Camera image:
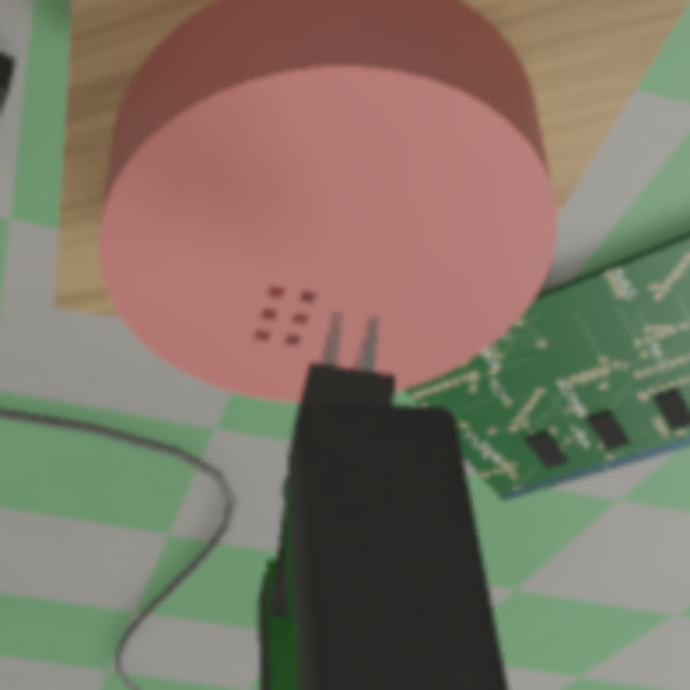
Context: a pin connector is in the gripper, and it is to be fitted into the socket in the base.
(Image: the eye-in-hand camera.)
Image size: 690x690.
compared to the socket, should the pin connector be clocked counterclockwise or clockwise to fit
clockwise
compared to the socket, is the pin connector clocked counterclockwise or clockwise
counterclockwise
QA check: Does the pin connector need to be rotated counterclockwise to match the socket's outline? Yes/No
No
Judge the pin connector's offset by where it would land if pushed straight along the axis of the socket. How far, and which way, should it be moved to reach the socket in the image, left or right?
6.7 mm left
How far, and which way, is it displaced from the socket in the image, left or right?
6.7 mm right
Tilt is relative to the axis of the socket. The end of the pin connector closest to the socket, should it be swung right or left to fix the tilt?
It should be swung left.
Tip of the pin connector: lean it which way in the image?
Left
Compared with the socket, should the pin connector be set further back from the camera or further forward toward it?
Further back
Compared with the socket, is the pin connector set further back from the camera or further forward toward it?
Further forward
